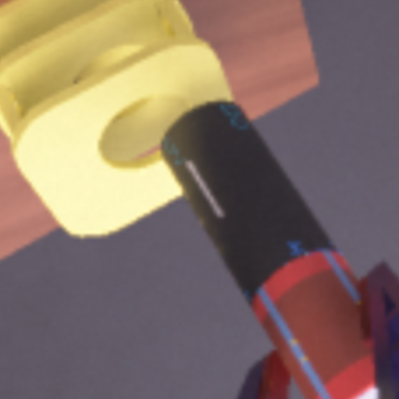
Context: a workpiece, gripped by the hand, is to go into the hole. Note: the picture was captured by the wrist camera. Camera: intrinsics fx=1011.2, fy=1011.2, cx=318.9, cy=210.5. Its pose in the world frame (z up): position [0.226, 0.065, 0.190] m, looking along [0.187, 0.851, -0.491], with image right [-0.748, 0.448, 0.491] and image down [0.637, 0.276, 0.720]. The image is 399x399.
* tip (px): [202, 134]
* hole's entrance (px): [147, 133]
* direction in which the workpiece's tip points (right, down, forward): [-0.49, -0.72, 0.49]
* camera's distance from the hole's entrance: 20.1 cm
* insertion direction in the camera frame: [-0.49, -0.72, 0.49]
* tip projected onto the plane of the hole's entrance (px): [188, 112]
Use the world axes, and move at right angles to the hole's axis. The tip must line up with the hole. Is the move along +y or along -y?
-y
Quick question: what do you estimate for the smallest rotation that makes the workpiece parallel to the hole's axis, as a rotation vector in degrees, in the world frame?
[0, 0, 0]
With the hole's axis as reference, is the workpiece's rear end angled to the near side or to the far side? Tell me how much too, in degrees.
0 degrees
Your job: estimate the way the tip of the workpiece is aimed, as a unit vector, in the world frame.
[0.00, 0.00, -1.00]
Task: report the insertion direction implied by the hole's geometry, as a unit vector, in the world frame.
[0.00, 0.00, -1.00]
